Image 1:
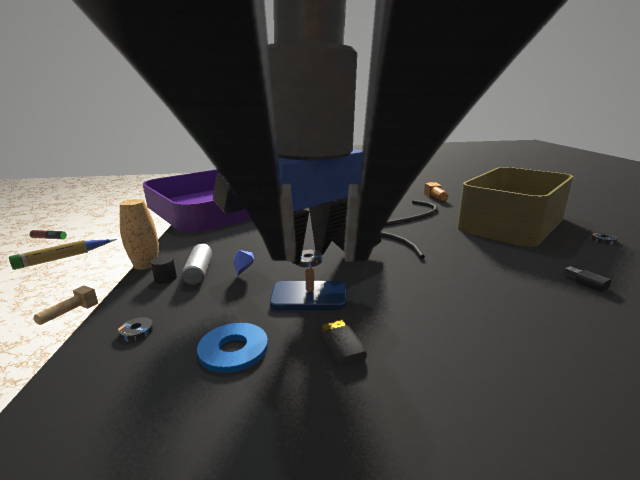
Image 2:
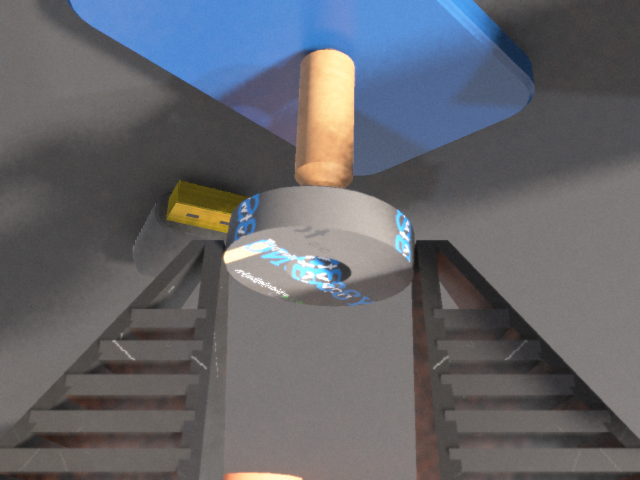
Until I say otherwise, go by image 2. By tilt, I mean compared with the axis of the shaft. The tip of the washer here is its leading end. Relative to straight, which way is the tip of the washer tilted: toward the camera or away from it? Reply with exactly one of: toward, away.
away
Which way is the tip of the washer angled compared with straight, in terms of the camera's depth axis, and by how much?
Away from the camera, 2°
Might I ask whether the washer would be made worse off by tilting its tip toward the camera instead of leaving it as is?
No
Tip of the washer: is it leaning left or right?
Right.
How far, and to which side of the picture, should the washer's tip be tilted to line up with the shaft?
3° to the left
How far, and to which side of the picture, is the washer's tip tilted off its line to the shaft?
3° to the right
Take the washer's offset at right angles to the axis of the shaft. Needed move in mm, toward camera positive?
-1 mm
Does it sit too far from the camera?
No.
